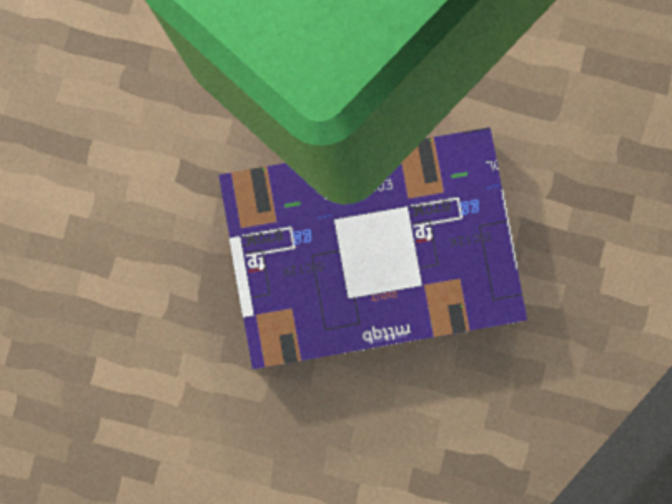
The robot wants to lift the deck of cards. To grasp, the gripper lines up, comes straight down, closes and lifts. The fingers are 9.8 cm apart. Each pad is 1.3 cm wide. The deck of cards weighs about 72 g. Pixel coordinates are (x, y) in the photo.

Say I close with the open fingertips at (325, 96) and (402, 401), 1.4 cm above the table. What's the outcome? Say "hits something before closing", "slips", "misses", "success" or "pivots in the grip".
success
